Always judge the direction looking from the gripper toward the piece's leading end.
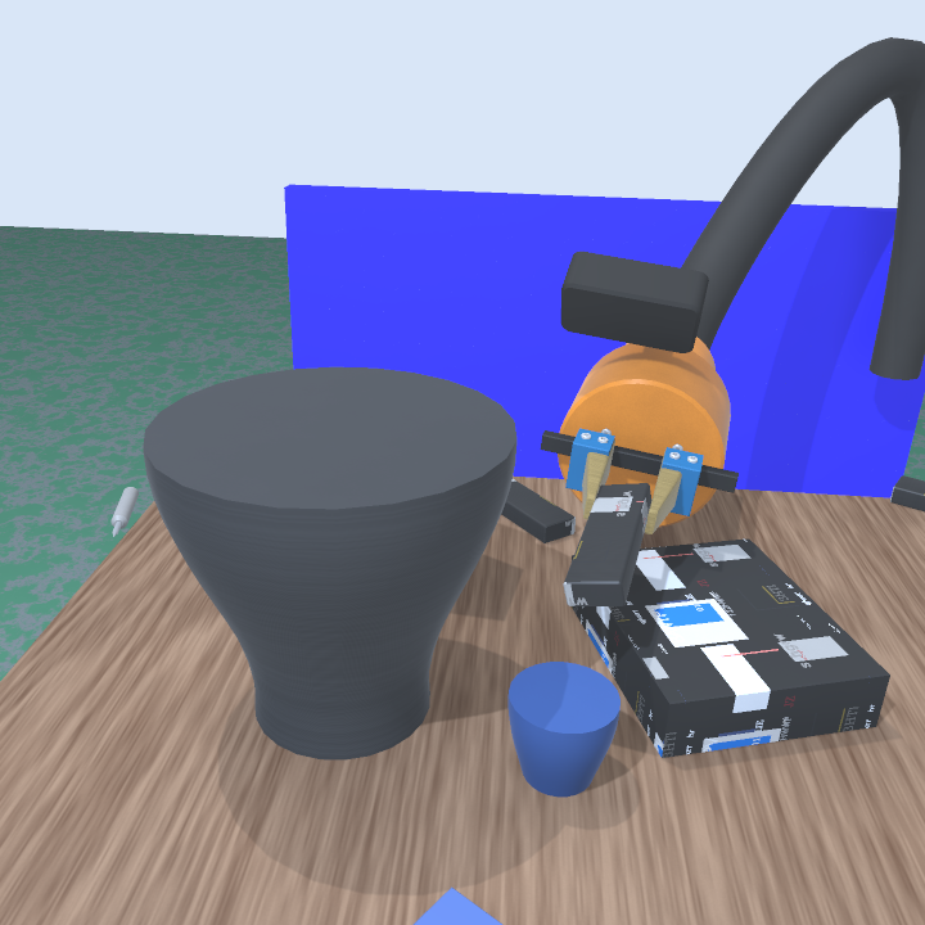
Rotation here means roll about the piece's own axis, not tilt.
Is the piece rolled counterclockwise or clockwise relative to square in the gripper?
Clockwise
